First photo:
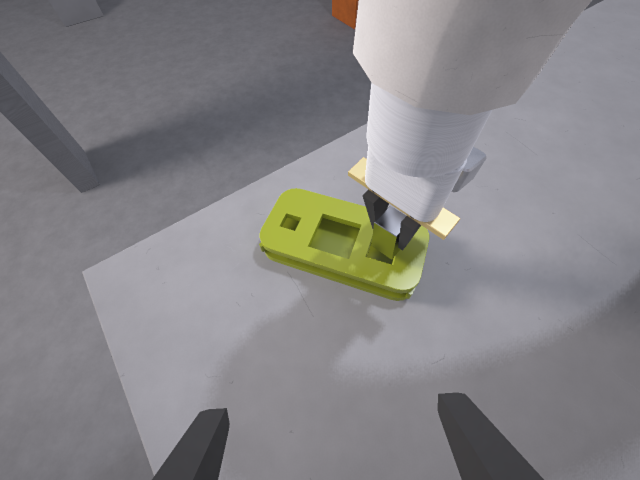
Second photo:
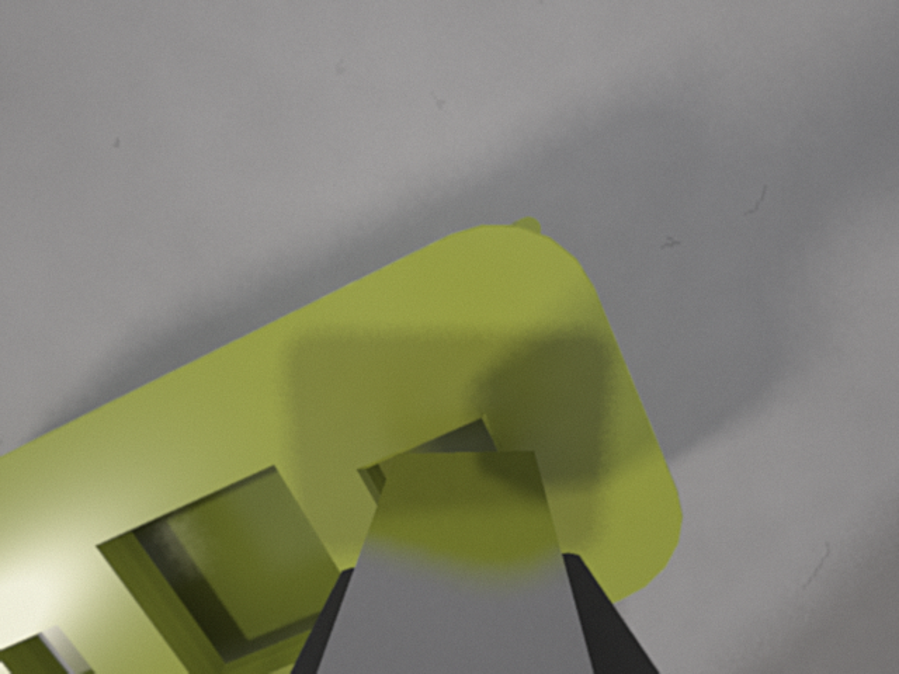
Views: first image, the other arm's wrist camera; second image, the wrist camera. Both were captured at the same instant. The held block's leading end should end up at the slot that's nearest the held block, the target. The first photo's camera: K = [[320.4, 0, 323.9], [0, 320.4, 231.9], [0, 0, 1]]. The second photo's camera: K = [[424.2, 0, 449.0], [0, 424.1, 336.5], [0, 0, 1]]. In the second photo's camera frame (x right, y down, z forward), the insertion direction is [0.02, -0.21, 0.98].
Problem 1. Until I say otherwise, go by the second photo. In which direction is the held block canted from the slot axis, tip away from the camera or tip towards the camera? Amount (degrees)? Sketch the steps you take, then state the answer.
If it were straight, the held block would be seen about 34° from end-on
It's seen about 36° from end-on
Its tail end leans 36 - 34 = 2° away from the camera, so its tip points towards the camera
So: 2° towards

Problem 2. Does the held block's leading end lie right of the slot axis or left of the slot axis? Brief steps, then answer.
Tip at (467, 510), slot at (450, 499)
Gap along the axis ≈ 8.6 mm
Pushed straight in, it lands at (466, 484)
Its miss has a component of 16.1 px right
Scale that way ≈ 5.06 px/mm
Offset = 16.1 / 5.06 = 3.2 mm
So: Right

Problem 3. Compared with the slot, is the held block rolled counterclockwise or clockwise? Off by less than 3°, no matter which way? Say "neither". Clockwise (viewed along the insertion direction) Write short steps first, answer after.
Across its tip, its midline runs from (404, 511) to (531, 509)
Matched to the slot, that would run from (411, 532) to (526, 488)
So it's rolled about 22° clockwise
So: Clockwise

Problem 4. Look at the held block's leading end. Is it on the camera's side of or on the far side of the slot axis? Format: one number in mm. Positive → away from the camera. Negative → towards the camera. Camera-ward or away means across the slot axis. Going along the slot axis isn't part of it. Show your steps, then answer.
The second photo: tip at (467, 510), slot at (450, 499)
The first photo: tip at (388, 244), slot at (382, 249)
Let g be the gap along the axis, d the offset away from the second photo's camera, and s the offset to the right in the second photo
s ≈ 3.2 mm
In the second photo it looks 1.7 mm out along the axis: 0.55 g + 0.84 d - 0.03 s = 1.7
In the first photo it looks 5.9 mm out along the axis: 0.52 g - 0.77 d - 0.38 s = 5.9
Solving: g = 8.6 mm, d = -3.5 mm
So: -3.5

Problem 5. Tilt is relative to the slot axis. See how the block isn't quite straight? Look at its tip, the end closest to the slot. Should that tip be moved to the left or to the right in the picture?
Left

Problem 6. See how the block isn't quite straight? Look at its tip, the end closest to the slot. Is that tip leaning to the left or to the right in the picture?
Right

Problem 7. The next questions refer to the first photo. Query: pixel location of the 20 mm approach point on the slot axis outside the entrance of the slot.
(385, 238)

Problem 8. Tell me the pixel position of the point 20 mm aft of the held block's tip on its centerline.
(390, 233)

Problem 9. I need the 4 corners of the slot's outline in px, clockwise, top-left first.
(373, 235), (398, 242), (392, 264), (366, 256)

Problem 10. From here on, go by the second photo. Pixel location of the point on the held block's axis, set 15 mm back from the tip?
(465, 578)

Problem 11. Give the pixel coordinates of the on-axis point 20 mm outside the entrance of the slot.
(448, 576)

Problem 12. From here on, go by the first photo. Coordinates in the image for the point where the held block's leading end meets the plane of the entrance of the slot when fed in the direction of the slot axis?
(387, 249)

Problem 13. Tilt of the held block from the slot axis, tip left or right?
Right

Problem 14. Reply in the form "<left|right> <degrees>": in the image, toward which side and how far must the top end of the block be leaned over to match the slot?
right 3
